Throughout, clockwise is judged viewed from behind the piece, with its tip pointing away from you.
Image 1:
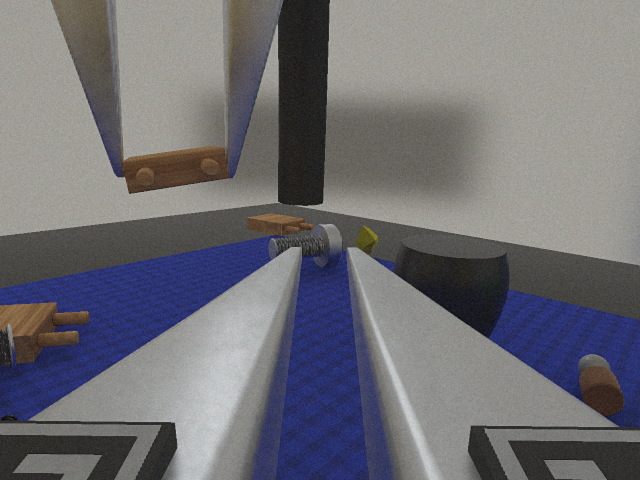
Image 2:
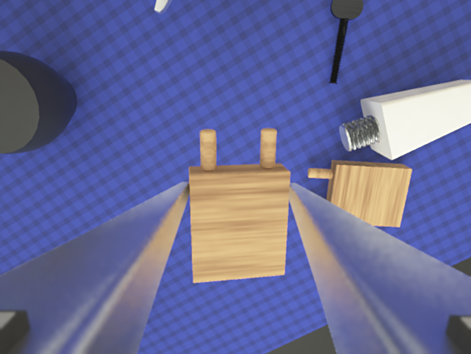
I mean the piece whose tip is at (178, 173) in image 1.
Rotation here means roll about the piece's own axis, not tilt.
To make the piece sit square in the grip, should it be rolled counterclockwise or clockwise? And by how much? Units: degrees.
9° counterclockwise

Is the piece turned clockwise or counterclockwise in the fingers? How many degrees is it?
9° clockwise

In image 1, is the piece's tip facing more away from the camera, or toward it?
toward
